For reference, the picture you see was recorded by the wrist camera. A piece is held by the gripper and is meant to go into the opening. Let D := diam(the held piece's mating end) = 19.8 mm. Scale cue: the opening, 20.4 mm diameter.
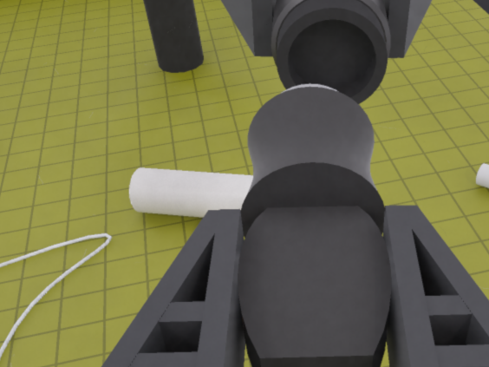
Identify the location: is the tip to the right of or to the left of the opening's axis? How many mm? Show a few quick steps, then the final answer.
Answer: Tip at [310, 125], opening at [331, 62]
Gap along the axis ≈ 26.3 mm
Pushed straight in, it lands at [310, 63]
Its miss has a component of 21.8 px to the left
Scale that way ≈ 4.34 px/mm
Offset = 21.8 / 4.34 = 5.0 mm
Answer: Left, 5.0 mm

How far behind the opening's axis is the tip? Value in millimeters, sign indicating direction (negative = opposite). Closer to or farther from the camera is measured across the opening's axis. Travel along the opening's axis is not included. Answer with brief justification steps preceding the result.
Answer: Tip at [310, 125], opening at [331, 62]
Gap along the axis ≈ 26.3 mm
Pushed straight in, it lands at [310, 63]
Its miss has a component of 0.5 px away from the viewer
Scale that way ≈ 4.02 px/mm
Offset = 0.5 / 4.02 = 0.1 mm
Answer: +0.1

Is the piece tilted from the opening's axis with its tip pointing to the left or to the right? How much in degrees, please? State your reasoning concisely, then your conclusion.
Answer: Tip at [310, 125]
50 mm back along its center line: [315, 314]
If it were straight, that would be at [311, 312]
The difference has a component of 3.5 px to the right
At about 6.84 px/mm, that's 3.5 / 6.84 = 0.5 mm
Its rear end leans asin(0.5 / 50) = 1° that way, so its tip points to the left
Answer: Left, 1°
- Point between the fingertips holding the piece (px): [313, 247]
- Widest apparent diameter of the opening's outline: 88 px
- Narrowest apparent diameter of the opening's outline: 81 px
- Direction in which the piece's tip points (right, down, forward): [-0.02, -0.69, 0.72]
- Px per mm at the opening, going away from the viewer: 4.0
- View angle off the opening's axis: 27°
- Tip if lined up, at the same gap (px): [335, 124]
